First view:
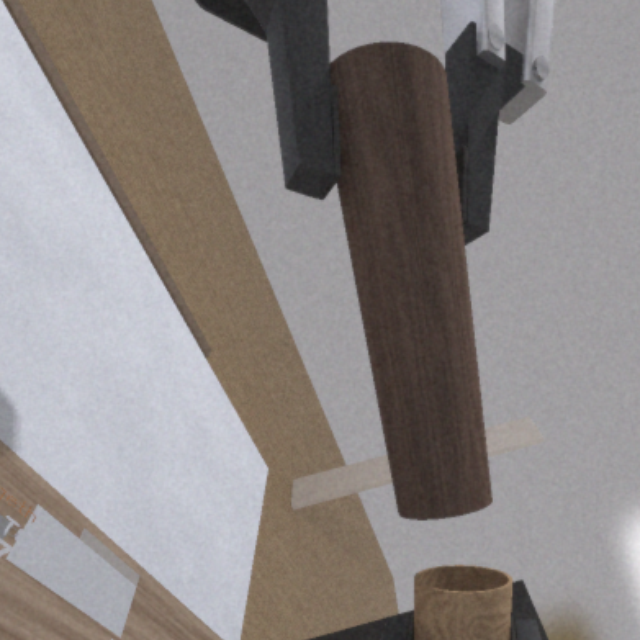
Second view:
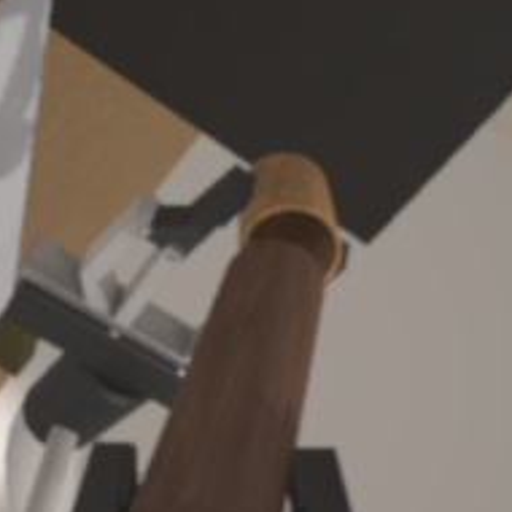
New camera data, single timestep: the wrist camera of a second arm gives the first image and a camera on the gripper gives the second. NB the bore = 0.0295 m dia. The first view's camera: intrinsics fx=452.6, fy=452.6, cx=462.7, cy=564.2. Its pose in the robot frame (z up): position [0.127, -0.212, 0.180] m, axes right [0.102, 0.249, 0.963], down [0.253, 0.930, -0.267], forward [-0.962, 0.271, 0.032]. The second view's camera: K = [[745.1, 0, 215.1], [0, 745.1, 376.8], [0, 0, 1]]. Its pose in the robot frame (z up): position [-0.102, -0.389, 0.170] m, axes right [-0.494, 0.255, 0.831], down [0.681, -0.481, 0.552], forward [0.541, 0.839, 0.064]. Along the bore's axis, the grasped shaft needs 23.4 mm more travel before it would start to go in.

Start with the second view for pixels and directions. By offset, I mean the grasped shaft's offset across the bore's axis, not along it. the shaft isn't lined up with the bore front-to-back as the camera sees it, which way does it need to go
back, away from the camera

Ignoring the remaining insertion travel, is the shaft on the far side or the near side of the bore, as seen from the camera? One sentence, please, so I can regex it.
It is on the near side.

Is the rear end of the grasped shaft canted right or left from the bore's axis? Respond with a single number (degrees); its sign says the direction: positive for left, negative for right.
11

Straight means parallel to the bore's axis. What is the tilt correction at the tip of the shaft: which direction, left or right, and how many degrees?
Left, 11°

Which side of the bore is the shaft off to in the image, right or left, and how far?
Left, 5.7 mm

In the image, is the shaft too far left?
Yes
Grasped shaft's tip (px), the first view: (445,506)
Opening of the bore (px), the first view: (463,577)
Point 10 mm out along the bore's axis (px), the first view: (464,547)
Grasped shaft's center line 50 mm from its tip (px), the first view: (418,326)
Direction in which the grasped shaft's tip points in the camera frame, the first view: [0.13, 0.93, 0.36]
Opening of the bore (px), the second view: (290,252)
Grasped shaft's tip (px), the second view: (274,285)
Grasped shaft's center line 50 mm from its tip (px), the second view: (243,392)
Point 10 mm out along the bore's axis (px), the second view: (292,268)
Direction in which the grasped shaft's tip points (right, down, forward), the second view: [0.21, -0.60, 0.77]
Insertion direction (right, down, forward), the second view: [0.02, -0.61, 0.79]
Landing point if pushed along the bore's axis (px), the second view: (270,246)
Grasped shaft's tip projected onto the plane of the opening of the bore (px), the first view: (444,578)

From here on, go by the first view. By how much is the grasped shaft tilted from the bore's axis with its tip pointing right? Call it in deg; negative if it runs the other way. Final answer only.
9

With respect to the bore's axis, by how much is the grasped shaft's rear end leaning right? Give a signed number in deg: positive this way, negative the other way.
-9

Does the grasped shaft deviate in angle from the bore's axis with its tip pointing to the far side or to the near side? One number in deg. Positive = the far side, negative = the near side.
6
